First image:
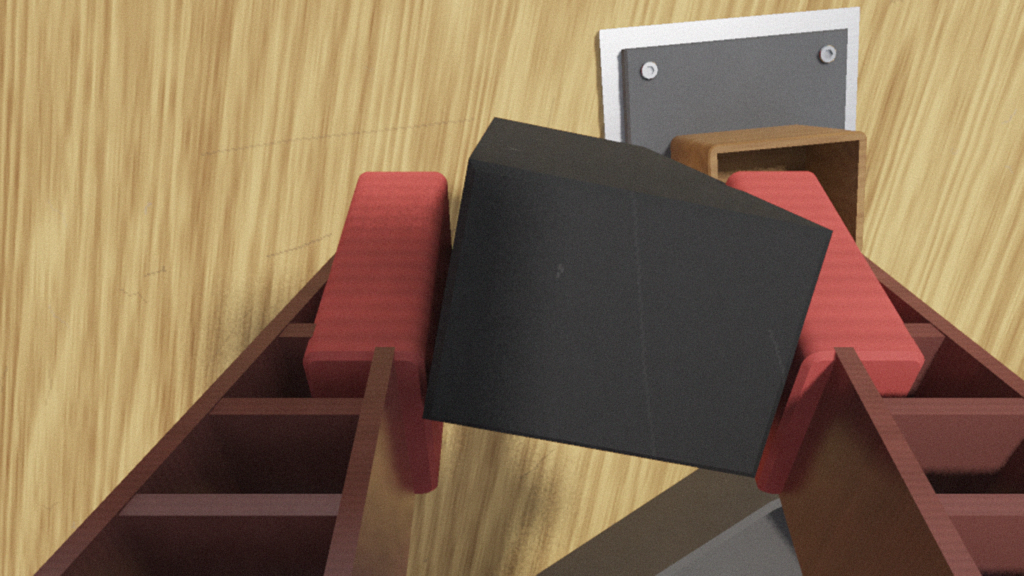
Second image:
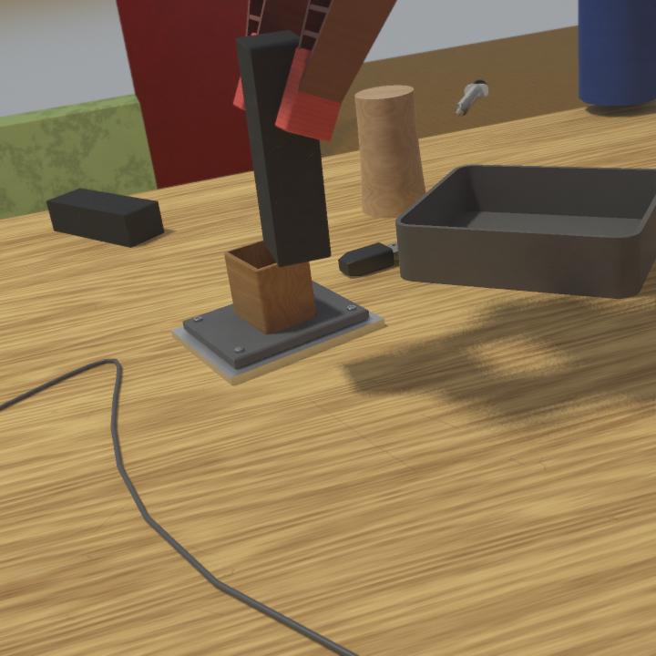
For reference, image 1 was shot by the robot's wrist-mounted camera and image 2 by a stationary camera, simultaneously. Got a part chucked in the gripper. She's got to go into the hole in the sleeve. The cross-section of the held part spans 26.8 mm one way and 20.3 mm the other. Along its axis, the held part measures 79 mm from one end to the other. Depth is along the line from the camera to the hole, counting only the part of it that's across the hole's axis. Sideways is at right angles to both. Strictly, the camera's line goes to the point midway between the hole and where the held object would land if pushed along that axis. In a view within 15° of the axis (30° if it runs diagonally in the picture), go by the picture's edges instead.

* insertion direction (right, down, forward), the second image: [0.12, 0.90, 0.43]
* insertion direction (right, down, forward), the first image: [-0.05, -0.26, 0.96]

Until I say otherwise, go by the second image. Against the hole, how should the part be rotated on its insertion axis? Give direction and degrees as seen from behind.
Anticlockwise 16.2°

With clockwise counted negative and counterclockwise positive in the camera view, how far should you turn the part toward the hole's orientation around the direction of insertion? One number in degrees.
+16.2°
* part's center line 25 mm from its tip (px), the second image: [289, 188]

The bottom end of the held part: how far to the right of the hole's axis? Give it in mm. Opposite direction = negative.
12.9

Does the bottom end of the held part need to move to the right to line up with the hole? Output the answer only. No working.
no

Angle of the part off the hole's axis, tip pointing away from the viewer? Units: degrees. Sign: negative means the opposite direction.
2.3

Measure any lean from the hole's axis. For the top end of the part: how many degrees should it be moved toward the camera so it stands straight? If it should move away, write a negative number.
-2.3°
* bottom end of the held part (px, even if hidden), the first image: [557, 188]
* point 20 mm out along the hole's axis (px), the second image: [258, 209]
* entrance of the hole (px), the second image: [265, 252]
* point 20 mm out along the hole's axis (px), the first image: [833, 218]
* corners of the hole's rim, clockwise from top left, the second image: [227, 251], [272, 237], [304, 253], [258, 269]

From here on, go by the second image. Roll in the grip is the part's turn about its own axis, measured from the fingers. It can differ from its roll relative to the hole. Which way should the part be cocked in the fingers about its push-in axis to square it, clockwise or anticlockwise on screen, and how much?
anticlockwise, 11.1°

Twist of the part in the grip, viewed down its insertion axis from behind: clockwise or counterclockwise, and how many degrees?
Clockwise 11.1°
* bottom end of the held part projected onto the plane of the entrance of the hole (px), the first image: [548, 177]
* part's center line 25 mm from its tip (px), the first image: [567, 211]
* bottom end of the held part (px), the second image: [296, 250]
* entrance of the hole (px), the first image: [787, 202]

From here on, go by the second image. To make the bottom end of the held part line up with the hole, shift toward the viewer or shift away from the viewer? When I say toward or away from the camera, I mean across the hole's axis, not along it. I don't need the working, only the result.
away

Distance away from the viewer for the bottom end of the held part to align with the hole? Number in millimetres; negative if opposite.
48.2
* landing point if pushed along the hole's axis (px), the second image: [302, 290]

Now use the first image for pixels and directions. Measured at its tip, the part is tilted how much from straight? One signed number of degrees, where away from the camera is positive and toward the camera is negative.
+2.2°

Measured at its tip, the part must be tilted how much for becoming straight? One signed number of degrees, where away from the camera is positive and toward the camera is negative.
-2.2°
